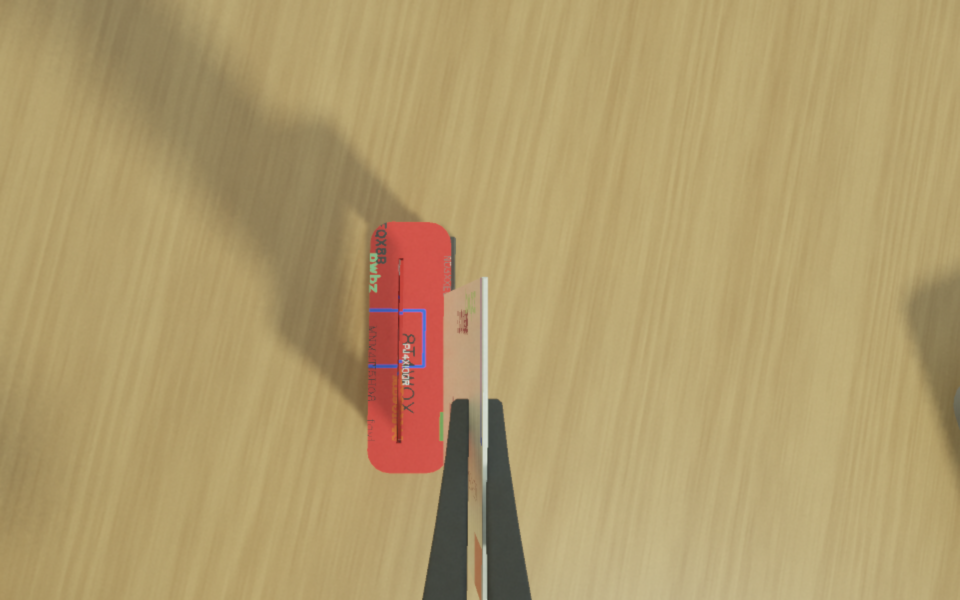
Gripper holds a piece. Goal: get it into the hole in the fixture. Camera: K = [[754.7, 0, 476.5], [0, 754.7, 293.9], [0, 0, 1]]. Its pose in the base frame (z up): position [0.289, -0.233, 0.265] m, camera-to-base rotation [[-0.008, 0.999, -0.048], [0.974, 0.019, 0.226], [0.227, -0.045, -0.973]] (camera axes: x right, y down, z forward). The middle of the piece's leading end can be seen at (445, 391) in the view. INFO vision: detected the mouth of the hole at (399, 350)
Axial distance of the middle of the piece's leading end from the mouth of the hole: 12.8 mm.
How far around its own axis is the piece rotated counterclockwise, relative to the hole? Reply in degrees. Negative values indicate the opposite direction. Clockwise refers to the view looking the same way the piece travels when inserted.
0
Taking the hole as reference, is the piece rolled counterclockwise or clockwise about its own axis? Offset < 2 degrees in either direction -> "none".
none
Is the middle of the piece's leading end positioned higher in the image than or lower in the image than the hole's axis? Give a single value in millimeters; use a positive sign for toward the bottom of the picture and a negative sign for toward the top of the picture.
11
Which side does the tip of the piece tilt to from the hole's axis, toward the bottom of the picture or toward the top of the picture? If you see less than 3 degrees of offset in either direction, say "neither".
neither
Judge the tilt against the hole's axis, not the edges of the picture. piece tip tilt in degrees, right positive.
-5
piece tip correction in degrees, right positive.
5
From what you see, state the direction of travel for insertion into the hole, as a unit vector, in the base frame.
[0.00, 0.20, -0.98]
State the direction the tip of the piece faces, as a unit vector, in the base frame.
[-0.01, 0.11, -0.99]
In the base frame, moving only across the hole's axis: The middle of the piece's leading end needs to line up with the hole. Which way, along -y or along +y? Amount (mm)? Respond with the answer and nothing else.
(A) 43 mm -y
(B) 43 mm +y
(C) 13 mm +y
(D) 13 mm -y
D
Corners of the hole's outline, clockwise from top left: (398, 260), (403, 261), (401, 440), (396, 440)
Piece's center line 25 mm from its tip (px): (452, 401)
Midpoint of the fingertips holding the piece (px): (476, 408)
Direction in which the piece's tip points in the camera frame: [-0.12, 0.03, 0.99]
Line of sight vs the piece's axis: 7 degrees
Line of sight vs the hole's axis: 4 degrees
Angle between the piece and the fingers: 36 degrees
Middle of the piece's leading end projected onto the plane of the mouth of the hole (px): (445, 388)
